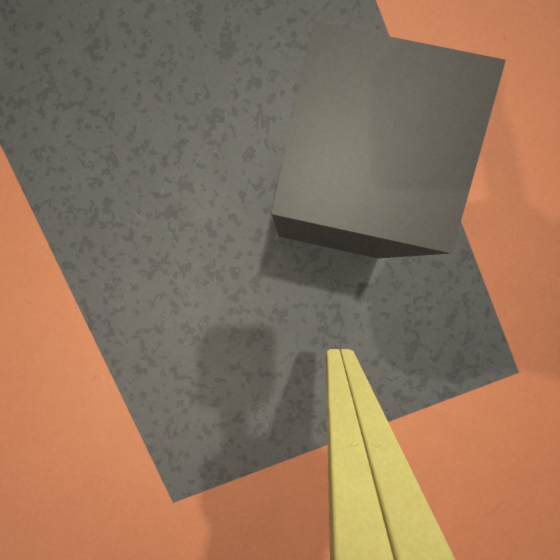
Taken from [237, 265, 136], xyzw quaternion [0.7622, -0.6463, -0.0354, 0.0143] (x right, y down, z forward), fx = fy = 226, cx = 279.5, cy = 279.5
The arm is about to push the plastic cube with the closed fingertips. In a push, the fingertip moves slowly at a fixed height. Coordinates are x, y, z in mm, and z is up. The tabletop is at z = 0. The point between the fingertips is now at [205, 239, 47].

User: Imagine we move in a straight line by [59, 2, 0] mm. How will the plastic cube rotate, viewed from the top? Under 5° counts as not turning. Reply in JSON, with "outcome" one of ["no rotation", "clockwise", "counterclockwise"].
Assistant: {"outcome": "no rotation"}

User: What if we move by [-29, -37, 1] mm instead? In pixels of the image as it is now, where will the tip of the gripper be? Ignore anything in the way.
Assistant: [417, 439]

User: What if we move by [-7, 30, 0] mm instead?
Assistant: [261, 356]

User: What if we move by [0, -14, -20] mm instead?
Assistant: [359, 342]

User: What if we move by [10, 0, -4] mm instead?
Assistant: [341, 326]

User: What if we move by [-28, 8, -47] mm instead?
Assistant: [300, 364]

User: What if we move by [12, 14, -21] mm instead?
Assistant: [305, 308]
